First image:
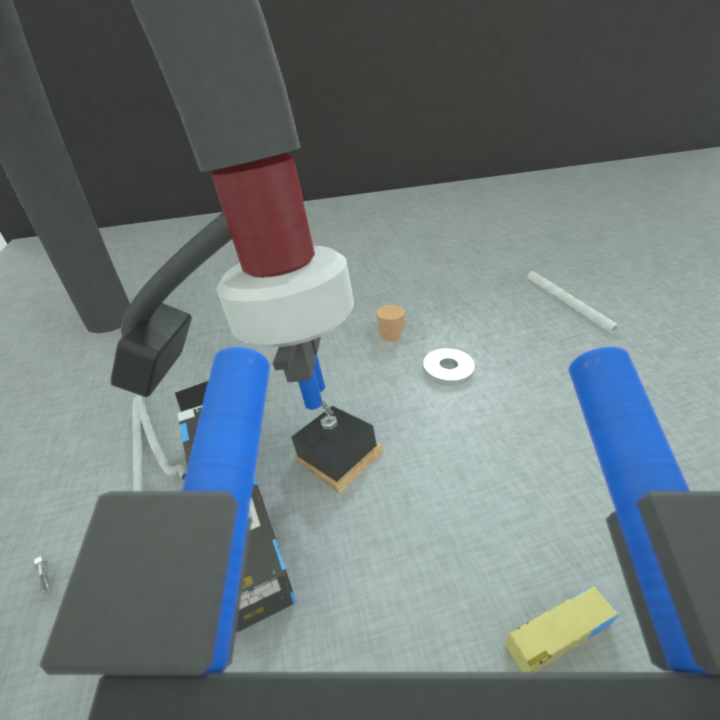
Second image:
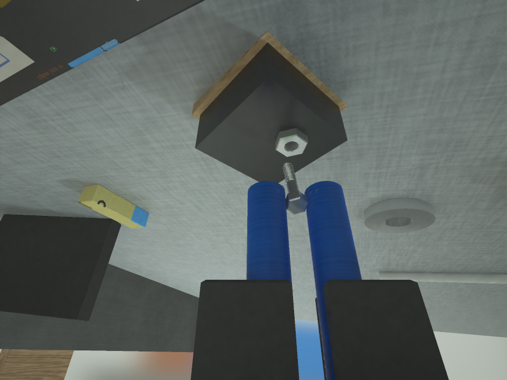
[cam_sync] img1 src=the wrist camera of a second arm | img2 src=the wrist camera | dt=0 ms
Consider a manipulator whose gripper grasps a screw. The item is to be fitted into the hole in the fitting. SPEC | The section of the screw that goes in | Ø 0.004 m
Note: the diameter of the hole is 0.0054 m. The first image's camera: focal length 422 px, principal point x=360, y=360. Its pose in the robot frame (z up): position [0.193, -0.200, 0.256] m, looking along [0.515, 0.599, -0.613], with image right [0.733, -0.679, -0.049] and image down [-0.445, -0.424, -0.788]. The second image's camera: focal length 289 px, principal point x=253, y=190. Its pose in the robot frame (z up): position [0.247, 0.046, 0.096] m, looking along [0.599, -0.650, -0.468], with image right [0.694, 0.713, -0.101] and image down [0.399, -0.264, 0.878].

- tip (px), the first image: x=330, y=413
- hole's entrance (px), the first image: x=328, y=420
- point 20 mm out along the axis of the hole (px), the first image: x=322, y=399
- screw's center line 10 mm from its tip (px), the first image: x=323, y=404
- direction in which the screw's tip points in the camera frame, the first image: [0.51, 0.75, 0.43]
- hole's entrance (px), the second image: x=291, y=146
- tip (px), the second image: x=287, y=166
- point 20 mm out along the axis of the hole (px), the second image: x=295, y=188
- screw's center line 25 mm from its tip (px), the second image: x=296, y=205
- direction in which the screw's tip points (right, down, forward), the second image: [-0.02, -0.56, 0.83]
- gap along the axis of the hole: 7 mm
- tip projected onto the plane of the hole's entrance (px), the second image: x=286, y=152
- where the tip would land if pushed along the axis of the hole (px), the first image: x=332, y=421
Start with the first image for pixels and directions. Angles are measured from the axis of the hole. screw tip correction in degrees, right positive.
-20
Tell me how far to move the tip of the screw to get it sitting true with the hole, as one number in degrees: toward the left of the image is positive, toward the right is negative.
20°
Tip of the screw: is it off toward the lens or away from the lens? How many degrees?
Toward the lens, 7°
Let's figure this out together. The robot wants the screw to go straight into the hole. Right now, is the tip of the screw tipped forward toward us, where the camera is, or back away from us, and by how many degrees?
Forward toward us, 7 degrees.
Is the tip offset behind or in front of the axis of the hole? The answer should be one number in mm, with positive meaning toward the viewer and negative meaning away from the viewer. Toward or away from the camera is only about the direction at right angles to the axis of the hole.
2
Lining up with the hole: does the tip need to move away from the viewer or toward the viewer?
away
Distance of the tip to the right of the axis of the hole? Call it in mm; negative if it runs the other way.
3
